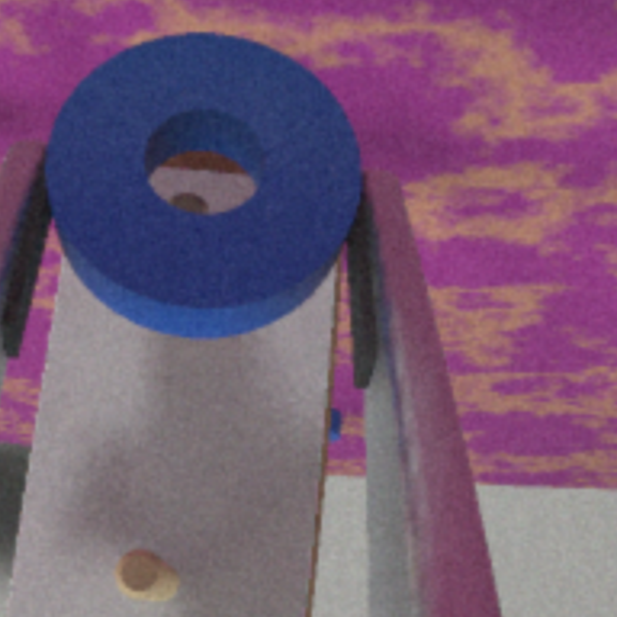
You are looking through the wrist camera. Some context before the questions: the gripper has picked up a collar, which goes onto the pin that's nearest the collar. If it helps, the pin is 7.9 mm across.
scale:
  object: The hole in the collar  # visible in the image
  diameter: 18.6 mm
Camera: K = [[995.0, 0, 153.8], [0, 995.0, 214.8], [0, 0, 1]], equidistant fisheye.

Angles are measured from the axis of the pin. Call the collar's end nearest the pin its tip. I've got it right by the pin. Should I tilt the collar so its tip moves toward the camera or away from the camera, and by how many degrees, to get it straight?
Tip away from the camera, 4°

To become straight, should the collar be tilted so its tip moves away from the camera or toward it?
It should be tilted so its tip moves away from the camera.

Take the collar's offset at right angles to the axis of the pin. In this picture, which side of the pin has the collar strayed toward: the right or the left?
It has strayed toward the right.

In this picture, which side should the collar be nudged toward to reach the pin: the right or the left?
It should be nudged toward the left.

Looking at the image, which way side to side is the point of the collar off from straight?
Left
